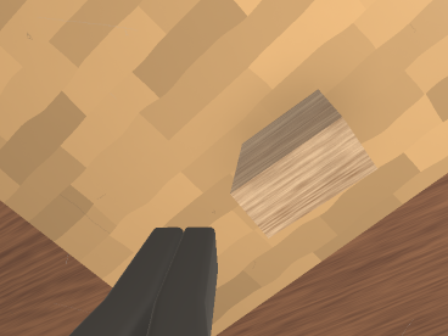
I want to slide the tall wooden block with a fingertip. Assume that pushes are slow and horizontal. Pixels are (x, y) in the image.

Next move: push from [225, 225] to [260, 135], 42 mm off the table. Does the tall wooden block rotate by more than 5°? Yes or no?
Yes
